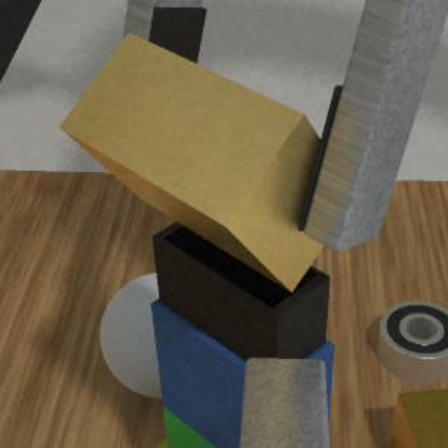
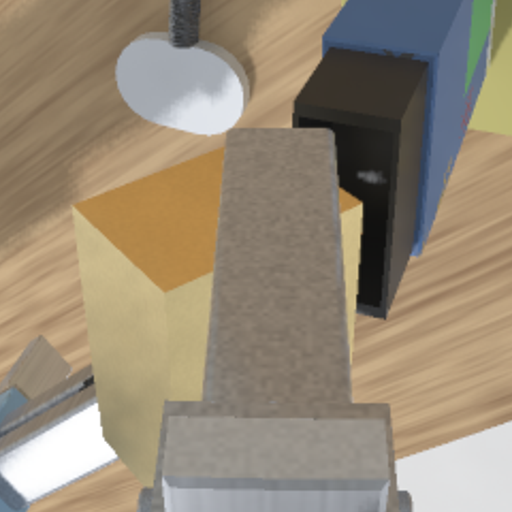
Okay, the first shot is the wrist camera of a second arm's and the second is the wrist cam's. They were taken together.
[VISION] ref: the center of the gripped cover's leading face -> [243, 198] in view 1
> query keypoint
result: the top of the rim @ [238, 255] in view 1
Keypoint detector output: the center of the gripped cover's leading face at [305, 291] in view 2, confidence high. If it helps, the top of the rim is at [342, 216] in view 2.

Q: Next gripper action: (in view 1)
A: Swing the gripped cover's back end 23° right and 25° farther from the camera, pivoting on its leading end. Shift the gripped cover 1.3 mm left and 2.3 mm farther from the camera. Then guide it straight on.
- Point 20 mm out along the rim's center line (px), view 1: [236, 186]
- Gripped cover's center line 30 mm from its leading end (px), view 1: [180, 129]
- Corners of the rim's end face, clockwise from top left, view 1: [152, 236], [205, 203], [330, 276], [277, 316]
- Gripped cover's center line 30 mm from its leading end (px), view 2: [145, 368]
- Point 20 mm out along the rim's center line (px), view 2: [307, 286]
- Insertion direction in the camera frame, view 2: [0.35, -0.51, 0.79]
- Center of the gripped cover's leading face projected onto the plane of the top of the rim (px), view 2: [337, 228]
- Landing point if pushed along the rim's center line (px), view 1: [244, 261]
